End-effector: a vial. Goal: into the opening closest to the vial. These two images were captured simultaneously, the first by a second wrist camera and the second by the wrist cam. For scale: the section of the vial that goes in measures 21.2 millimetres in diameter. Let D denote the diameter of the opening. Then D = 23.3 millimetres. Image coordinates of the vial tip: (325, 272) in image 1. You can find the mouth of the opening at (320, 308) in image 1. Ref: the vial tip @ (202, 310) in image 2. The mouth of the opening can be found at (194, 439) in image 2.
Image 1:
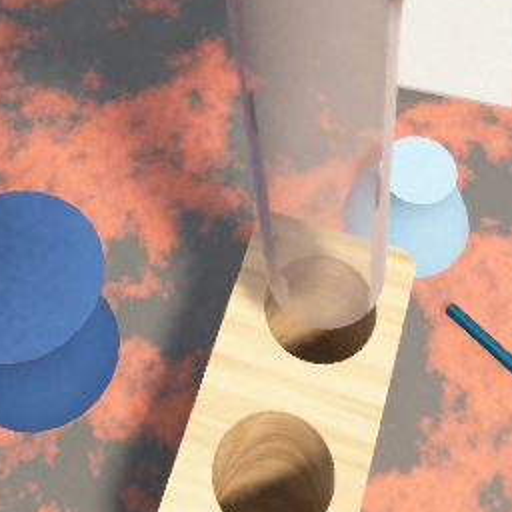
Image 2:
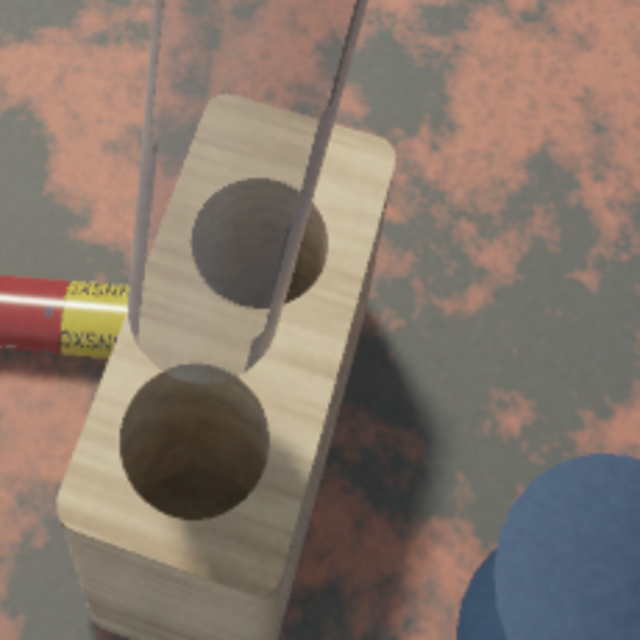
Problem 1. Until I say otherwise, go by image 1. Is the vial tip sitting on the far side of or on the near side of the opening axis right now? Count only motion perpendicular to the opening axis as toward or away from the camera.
Near side
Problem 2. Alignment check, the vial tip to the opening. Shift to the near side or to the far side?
Far side
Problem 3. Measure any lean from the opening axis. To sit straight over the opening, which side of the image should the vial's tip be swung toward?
Left
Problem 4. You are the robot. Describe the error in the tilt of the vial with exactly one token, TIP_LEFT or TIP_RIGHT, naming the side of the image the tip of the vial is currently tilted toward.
TIP_RIGHT
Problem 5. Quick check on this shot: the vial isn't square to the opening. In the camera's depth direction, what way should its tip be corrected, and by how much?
Toward the camera, 3°
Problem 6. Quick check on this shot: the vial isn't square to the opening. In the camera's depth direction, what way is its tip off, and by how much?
Away from the camera, 3°
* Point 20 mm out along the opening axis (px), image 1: (327, 266)
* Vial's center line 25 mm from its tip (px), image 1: (323, 212)
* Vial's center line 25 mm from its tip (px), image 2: (218, 226)
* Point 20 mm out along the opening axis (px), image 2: (192, 394)
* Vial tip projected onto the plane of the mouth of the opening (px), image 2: (205, 392)
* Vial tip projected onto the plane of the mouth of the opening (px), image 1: (314, 341)
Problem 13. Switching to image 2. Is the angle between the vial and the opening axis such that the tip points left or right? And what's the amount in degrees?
Left, 5°
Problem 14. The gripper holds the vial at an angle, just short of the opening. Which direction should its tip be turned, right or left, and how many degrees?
Right, 5 degrees
